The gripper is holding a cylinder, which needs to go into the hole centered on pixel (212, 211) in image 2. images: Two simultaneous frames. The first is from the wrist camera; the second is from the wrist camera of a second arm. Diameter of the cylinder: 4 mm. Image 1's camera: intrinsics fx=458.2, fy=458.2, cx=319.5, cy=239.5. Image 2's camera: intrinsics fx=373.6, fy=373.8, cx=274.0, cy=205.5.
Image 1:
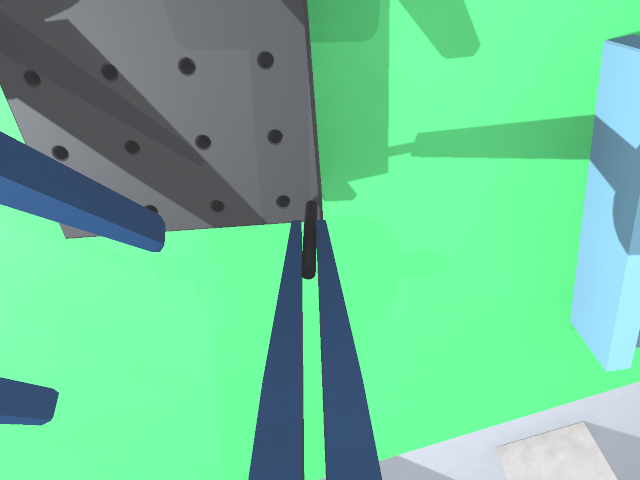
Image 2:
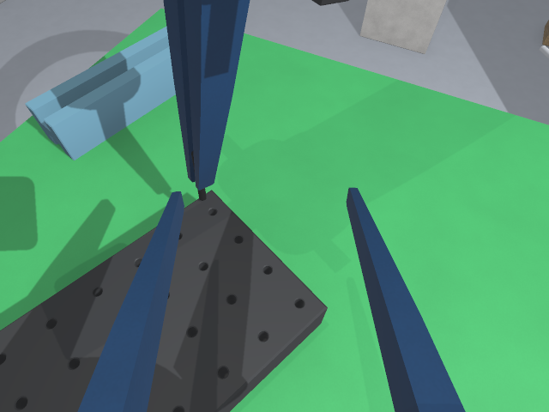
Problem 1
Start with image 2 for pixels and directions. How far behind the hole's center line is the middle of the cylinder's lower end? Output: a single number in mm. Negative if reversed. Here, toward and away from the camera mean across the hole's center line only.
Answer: 9
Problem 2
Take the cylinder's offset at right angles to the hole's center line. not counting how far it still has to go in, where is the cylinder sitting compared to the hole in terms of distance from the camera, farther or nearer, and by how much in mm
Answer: farther, 9 mm
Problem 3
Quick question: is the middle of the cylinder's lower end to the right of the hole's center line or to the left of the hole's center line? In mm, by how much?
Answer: 3 mm left
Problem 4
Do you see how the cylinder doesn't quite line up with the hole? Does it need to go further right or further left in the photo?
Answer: It needs to go further right.
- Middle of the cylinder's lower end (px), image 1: (311, 205)
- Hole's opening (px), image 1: (283, 201)
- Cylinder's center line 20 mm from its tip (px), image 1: (309, 239)
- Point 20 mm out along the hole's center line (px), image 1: (280, 232)
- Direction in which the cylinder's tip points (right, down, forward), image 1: [0.01, -0.56, 0.83]
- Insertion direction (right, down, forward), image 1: [-0.02, -0.53, 0.85]
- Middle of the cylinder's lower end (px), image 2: (202, 197)
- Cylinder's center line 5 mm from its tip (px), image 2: (201, 192)
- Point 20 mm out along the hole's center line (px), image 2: (207, 190)
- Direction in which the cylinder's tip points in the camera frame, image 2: [-0.07, 0.55, 0.83]
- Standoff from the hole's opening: 3 mm
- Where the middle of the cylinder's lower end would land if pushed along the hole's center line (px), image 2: (203, 200)
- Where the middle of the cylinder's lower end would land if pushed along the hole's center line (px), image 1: (311, 201)
